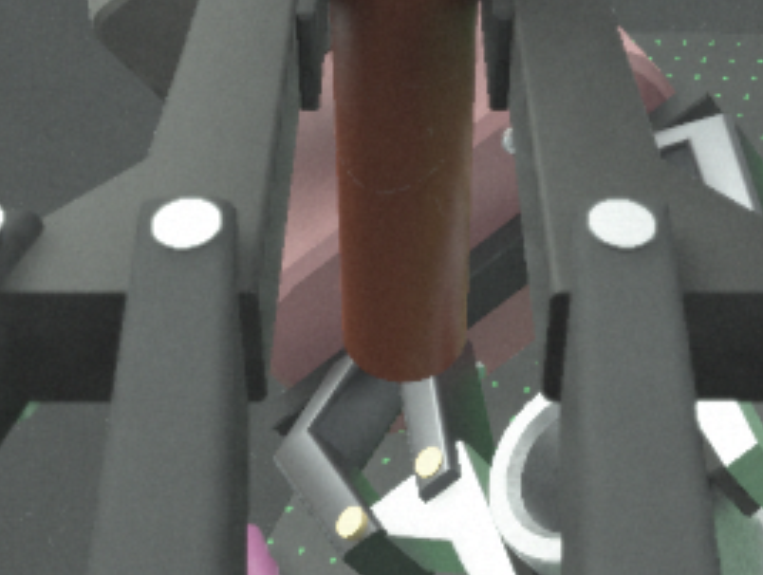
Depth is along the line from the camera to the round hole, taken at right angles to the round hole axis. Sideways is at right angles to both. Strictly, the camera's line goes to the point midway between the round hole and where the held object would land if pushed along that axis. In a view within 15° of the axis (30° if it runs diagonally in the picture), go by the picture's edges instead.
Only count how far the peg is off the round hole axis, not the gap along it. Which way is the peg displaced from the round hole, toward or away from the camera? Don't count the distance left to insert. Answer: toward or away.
away

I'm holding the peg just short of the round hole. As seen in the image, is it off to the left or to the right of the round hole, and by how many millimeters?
To the left, 3.6 mm

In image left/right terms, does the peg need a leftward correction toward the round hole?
No

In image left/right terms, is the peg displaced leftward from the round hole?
Yes

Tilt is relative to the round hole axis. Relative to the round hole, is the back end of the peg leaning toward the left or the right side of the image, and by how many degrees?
Toward the right side, 29 degrees
